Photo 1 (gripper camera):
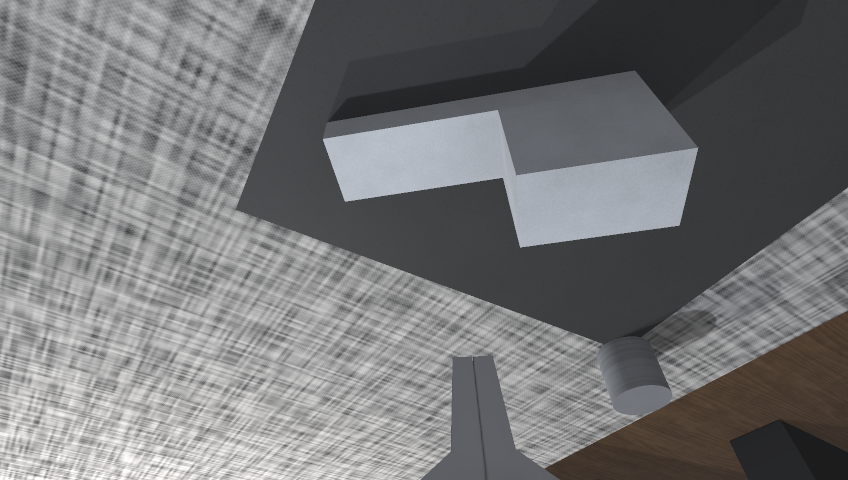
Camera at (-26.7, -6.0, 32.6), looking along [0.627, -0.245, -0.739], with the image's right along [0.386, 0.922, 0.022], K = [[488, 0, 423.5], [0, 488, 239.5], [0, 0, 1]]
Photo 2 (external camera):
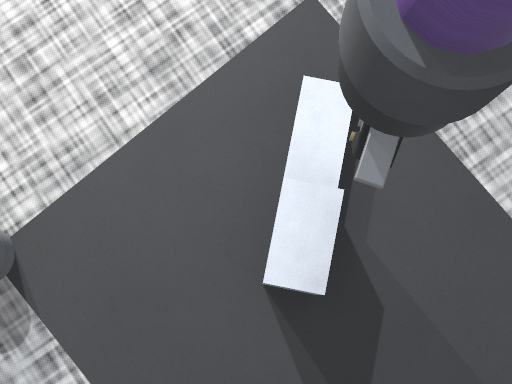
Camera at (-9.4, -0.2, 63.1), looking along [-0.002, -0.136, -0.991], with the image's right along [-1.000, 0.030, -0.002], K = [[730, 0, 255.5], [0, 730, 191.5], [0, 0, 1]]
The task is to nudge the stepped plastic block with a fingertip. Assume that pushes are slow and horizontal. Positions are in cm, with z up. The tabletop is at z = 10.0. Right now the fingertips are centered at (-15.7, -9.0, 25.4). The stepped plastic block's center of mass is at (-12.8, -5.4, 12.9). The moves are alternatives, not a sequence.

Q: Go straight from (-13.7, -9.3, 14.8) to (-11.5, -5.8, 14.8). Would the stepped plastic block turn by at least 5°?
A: Yes.

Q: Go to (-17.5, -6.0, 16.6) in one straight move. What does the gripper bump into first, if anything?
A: Nothing

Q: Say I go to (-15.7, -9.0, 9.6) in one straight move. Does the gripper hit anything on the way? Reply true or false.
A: true

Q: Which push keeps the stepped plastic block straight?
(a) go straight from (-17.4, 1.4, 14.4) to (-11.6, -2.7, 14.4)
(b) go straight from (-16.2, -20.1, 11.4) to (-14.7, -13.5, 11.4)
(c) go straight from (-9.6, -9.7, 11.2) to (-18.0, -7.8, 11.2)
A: (b)

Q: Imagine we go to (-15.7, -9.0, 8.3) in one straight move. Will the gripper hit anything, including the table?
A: Yes.

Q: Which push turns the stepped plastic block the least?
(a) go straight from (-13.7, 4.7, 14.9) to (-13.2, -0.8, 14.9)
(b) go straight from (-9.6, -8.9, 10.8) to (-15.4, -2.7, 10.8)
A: (a)
